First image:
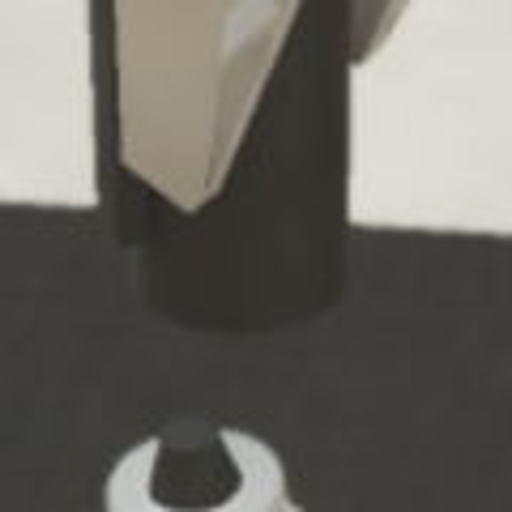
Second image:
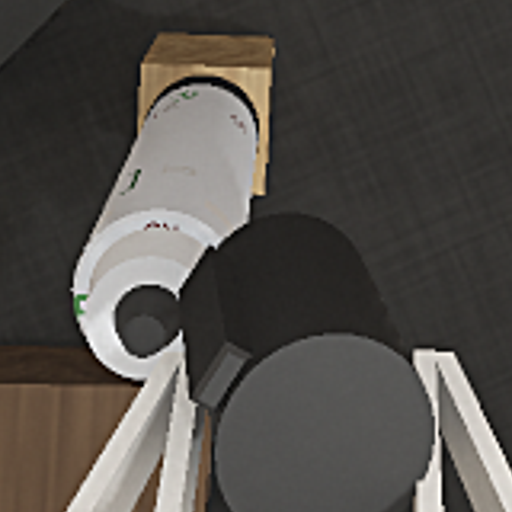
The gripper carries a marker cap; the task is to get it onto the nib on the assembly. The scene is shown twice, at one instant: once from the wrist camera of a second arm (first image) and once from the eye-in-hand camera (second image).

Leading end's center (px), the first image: (241, 280)
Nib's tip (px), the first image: (188, 433)
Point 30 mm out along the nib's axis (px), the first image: (146, 99)
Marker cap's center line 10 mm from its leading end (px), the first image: (239, 168)
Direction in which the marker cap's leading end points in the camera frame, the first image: [-0.06, 0.87, 0.49]
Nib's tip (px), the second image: (143, 336)
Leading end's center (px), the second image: (282, 297)
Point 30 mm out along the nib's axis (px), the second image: (99, 487)
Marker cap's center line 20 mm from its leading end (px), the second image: (308, 383)
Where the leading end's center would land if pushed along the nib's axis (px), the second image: (283, 283)
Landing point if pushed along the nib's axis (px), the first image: (245, 318)

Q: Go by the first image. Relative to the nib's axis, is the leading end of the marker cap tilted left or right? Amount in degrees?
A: 5 deg left

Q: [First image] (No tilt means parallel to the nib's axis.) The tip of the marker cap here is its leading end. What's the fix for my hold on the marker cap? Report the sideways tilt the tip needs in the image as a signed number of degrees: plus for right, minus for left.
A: 5°

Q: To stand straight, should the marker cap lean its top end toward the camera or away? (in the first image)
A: toward

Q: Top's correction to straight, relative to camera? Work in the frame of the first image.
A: 5° toward the camera.

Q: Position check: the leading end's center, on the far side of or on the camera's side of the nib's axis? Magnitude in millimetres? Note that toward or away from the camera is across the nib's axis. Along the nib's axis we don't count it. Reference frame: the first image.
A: 14.0 mm to the far side

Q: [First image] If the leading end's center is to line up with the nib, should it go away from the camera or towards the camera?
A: Towards

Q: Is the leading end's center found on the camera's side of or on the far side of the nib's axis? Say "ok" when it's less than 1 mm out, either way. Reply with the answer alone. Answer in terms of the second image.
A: Camera's side

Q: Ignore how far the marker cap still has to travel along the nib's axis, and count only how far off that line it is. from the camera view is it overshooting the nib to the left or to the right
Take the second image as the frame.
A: to the right
